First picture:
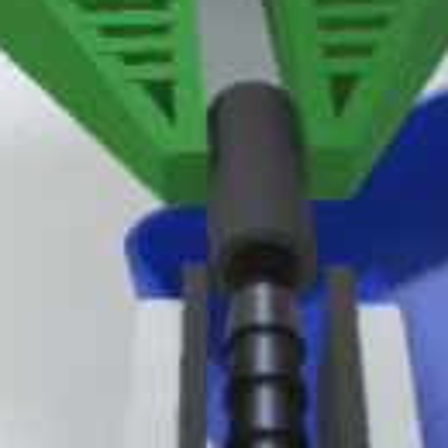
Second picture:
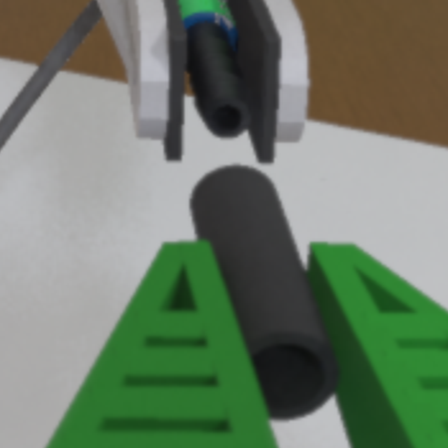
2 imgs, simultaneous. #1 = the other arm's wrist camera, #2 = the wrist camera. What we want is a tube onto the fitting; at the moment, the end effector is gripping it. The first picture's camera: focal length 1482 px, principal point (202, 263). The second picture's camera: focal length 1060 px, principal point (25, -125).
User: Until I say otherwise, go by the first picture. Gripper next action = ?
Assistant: Tilt the tube's back end 2 deg to the right and 4 deg nearer to the camera, pivoting on its leading end. Shift the tube 6 mm nearer to the camera. Then push it straight on.
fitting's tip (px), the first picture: (263, 306)
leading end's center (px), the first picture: (264, 272)
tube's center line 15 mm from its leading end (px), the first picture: (257, 189)
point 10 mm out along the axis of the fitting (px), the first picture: (261, 238)
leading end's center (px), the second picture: (233, 201)
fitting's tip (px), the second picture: (227, 118)
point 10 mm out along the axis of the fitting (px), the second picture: (238, 154)
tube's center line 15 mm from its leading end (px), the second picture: (256, 281)
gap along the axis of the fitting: 11 mm
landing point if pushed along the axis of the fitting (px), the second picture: (221, 157)
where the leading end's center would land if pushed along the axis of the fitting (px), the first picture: (265, 349)
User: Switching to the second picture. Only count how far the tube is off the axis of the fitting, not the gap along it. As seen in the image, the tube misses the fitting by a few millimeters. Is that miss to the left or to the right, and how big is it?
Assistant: To the left, 2 mm
